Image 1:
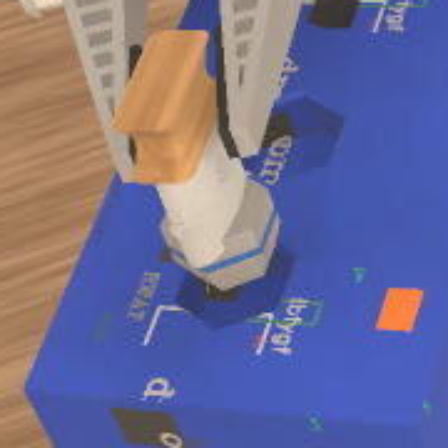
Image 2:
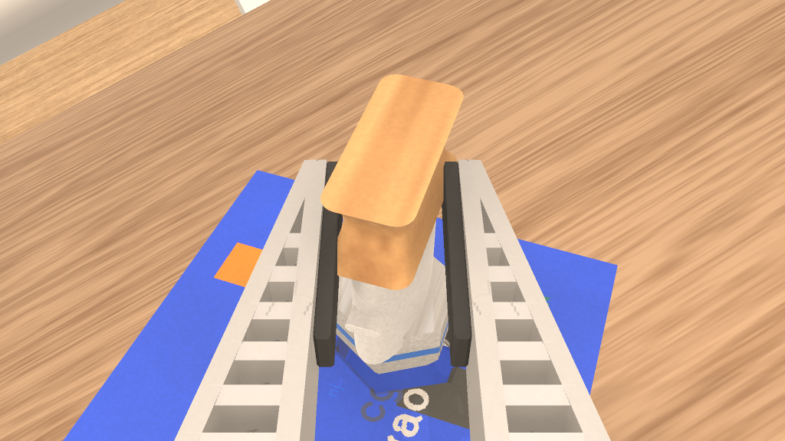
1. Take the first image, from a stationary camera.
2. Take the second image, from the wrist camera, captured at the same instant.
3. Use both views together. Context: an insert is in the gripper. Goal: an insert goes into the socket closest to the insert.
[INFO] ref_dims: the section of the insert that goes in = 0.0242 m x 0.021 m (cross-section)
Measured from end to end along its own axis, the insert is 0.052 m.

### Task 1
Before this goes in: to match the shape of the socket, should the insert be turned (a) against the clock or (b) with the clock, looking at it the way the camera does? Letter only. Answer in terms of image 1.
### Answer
b

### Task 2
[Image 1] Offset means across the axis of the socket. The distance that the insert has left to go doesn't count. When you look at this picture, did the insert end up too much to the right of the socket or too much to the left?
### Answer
right

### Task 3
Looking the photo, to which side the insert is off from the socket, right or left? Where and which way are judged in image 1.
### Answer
Right

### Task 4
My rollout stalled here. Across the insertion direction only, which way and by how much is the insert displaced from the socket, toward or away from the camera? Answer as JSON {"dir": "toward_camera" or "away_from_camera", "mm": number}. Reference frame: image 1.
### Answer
{"dir": "away_from_camera", "mm": 1.8}

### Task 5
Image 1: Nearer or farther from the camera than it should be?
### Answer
farther

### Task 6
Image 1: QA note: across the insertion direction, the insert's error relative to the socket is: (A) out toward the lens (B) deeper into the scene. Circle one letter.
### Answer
B

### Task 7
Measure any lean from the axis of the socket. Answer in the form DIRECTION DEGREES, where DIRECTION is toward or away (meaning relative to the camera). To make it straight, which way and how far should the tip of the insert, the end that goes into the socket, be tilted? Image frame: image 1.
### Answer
away 3.1

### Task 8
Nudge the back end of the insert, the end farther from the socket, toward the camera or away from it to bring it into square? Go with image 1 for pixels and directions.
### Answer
Toward the camera
